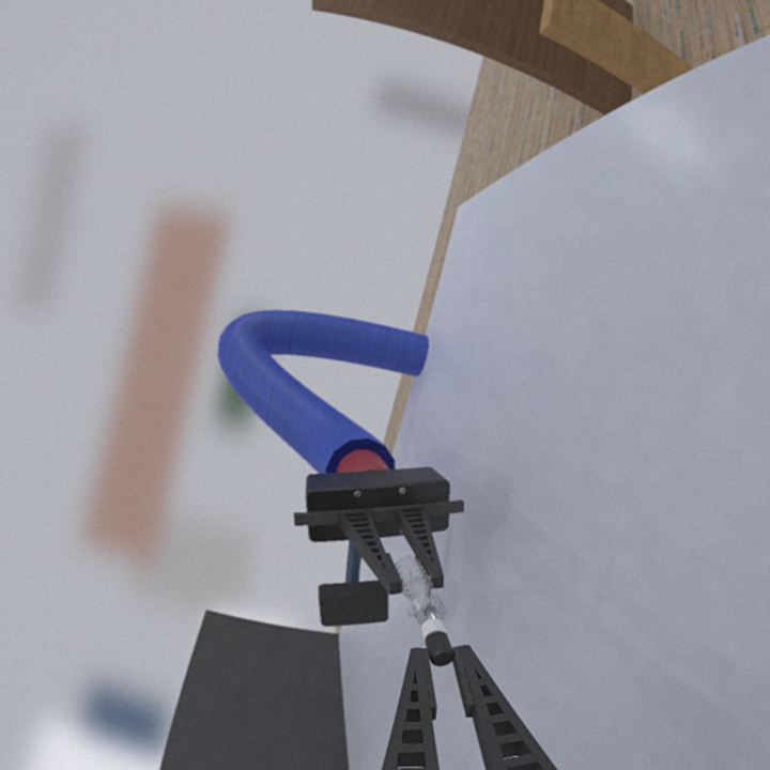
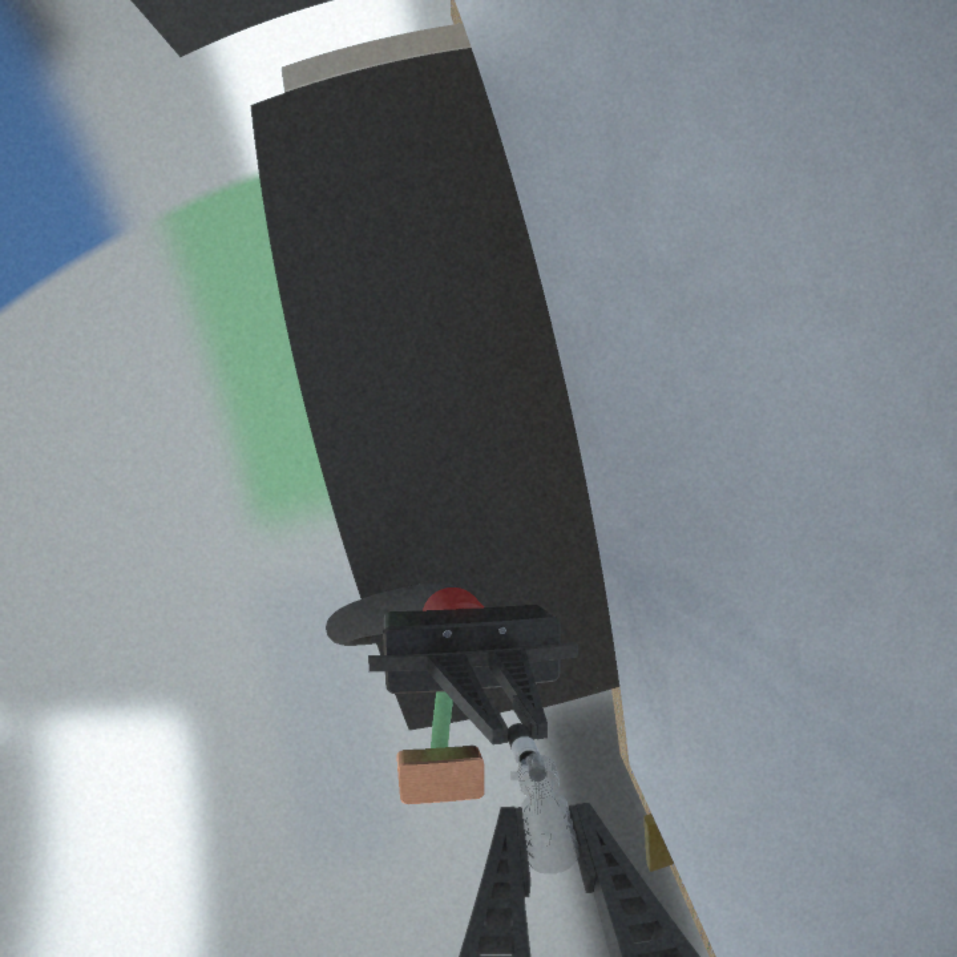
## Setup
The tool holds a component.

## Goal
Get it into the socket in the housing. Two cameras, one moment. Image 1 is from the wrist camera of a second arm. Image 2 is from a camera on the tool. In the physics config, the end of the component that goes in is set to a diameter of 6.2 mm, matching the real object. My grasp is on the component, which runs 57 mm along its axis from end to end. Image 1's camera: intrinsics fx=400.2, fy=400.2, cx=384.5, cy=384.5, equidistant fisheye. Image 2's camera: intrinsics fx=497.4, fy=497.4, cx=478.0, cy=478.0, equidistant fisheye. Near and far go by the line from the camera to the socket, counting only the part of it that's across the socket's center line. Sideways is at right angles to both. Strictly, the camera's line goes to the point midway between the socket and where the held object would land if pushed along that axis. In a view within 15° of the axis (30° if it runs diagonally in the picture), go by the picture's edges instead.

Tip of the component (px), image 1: (436, 624)
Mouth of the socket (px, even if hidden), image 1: (432, 626)
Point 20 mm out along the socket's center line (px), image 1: (424, 604)
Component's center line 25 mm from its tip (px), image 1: (422, 596)
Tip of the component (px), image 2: (534, 759)
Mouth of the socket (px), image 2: (528, 757)
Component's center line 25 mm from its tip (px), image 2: (541, 796)
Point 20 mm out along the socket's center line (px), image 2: (539, 784)
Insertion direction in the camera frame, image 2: [-0.11, 0.05, 0.99]
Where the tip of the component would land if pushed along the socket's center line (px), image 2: (533, 757)
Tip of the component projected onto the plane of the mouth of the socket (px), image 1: (437, 626)
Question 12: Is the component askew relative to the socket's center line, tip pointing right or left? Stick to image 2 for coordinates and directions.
Right
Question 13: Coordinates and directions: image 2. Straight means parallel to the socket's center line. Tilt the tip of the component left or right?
Left
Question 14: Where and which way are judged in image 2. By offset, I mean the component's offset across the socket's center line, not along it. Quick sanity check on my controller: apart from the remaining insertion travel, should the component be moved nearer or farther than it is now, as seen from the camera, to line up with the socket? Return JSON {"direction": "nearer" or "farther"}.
{"direction": "nearer"}
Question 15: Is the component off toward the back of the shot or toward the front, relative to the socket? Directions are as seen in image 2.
Toward the back
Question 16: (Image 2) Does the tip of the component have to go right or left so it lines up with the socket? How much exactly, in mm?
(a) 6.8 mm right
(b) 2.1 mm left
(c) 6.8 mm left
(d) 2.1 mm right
b
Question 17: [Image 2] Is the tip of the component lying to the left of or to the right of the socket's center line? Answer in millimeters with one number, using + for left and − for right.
-2.1
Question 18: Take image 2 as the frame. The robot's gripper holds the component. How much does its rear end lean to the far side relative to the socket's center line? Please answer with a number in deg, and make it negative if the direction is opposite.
0
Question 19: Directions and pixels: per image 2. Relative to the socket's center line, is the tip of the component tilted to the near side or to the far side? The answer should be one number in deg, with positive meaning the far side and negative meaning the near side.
0
